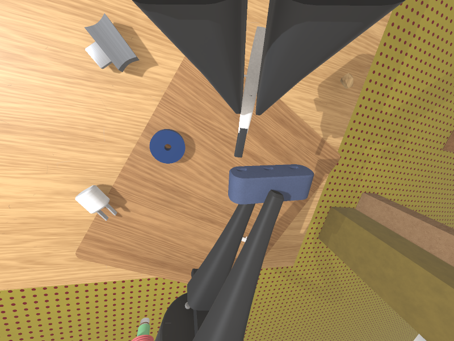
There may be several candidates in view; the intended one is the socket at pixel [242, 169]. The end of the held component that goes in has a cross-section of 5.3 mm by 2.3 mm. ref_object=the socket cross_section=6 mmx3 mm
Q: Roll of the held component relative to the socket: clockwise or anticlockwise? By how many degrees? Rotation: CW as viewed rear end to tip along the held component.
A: Hard to tell from this view: somewhere between 46 degrees clockwise and 10 degrees anticlockwise. I'd look again from closer, or from another side.

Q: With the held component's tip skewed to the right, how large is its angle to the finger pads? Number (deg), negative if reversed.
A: -6

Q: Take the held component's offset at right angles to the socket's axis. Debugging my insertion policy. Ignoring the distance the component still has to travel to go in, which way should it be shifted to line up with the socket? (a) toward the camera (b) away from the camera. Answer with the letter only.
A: a

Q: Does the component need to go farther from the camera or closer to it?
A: Closer to the camera, by 11 mm.

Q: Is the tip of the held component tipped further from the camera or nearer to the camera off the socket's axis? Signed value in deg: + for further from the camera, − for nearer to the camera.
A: -2

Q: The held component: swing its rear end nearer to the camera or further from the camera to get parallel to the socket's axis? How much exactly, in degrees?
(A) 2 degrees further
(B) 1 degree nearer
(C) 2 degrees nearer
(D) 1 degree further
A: C

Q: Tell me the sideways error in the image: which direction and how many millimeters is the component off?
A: Left, 3 mm

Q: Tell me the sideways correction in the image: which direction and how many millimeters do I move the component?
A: Right, 3 mm

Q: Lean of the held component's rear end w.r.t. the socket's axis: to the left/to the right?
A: Right

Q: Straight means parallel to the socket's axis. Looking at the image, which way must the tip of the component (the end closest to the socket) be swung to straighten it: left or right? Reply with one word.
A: right
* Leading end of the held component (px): (238, 156)
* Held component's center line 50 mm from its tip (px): (255, 67)
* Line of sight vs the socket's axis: 65 degrees
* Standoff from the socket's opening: 4 mm
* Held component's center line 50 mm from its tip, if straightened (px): (245, 66)
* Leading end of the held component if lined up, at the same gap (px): (242, 163)
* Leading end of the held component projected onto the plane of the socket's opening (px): (237, 162)
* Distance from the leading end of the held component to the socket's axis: 11 mm
